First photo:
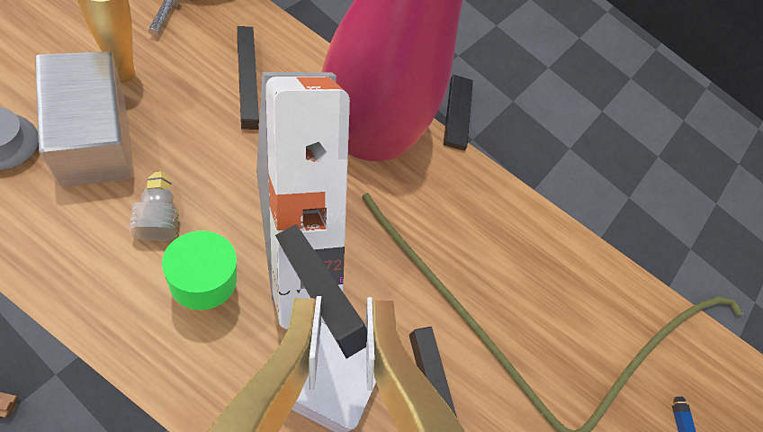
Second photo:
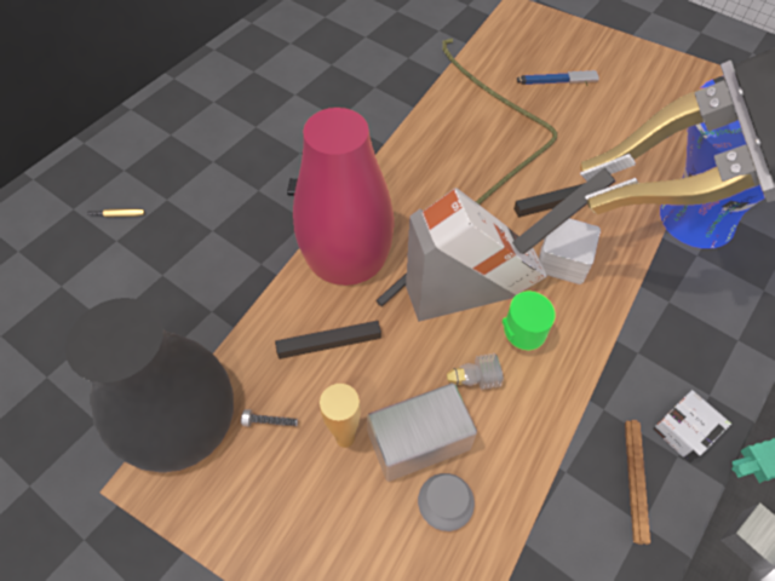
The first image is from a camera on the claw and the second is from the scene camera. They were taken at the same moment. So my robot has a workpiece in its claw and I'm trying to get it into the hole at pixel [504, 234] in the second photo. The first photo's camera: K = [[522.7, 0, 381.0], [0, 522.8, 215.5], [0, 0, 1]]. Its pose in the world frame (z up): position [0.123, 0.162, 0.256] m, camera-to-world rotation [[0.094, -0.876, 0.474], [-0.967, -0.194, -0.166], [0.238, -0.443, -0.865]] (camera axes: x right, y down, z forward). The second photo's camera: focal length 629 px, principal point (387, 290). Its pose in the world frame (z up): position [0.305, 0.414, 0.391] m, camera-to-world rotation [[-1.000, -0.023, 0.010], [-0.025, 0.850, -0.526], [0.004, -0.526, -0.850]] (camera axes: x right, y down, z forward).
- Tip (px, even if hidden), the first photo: (289, 237)
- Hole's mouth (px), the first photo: (314, 219)
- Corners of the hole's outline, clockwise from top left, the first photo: (302, 209), (326, 208), (326, 229), (302, 231)
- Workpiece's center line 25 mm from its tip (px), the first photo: (307, 265)
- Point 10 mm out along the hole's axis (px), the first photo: (319, 229)
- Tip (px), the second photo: (517, 248)
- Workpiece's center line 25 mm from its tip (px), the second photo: (547, 225)
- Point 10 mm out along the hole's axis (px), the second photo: (516, 226)
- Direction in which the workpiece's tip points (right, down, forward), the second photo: [-0.72, 0.61, 0.34]
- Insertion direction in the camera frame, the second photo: [-0.75, 0.51, 0.41]
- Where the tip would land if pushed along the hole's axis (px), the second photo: (514, 250)
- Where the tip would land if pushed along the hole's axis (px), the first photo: (288, 235)
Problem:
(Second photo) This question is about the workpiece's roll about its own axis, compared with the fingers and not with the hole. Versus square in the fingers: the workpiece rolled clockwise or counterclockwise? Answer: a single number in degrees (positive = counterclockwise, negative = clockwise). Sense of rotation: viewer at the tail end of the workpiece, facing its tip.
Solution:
22
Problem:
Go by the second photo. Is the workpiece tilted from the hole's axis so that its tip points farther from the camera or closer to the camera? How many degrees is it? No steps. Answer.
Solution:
4° closer
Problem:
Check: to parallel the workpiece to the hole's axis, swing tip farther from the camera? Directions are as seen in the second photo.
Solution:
Yes
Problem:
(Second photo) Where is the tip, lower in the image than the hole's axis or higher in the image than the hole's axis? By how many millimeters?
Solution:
13.4 mm lower
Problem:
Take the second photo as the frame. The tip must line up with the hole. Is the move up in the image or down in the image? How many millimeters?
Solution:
13.4 mm up
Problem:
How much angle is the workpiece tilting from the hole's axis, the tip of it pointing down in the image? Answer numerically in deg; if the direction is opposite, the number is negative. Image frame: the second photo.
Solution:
6
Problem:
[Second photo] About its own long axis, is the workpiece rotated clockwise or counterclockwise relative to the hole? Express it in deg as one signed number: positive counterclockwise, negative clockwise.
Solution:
22
